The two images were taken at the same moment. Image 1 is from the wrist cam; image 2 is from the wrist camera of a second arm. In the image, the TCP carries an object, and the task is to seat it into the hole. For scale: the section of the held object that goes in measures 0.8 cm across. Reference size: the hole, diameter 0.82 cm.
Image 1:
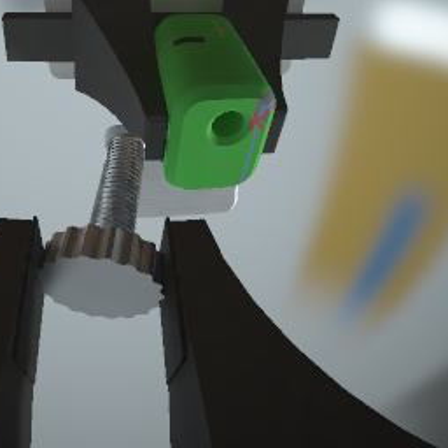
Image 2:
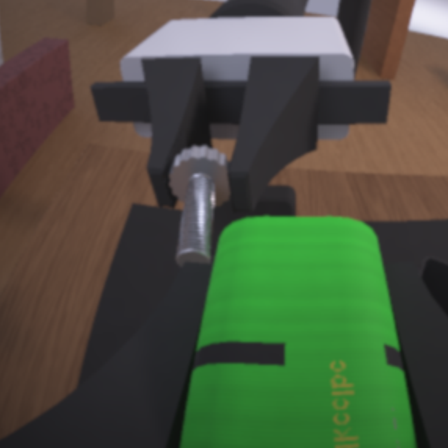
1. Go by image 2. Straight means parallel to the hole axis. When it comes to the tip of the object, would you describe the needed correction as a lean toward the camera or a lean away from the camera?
Away
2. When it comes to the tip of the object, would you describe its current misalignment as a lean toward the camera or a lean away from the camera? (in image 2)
Toward
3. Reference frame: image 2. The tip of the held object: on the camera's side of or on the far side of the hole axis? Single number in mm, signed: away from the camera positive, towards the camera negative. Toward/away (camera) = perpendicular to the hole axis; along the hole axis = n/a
6.0
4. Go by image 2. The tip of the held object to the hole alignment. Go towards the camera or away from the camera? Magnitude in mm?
6.0 mm towards
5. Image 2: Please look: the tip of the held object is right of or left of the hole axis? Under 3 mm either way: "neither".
left
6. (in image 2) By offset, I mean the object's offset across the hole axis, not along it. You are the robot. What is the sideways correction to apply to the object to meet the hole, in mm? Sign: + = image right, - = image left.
+23.7 mm
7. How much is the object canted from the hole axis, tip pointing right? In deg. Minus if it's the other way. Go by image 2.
8
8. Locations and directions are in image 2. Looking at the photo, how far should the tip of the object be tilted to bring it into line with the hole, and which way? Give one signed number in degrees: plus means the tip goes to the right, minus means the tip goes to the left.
-8°
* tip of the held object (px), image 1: (127, 146)
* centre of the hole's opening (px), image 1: (229, 128)
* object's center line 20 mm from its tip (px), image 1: (113, 218)
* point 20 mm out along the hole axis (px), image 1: (253, 192)
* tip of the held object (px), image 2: (193, 261)
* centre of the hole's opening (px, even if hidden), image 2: (304, 287)
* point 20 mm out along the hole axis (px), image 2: (303, 218)
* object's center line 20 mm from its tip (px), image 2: (198, 205)
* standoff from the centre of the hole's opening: 6.6 mm
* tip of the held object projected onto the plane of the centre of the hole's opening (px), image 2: (186, 285)
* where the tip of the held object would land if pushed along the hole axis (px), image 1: (126, 126)
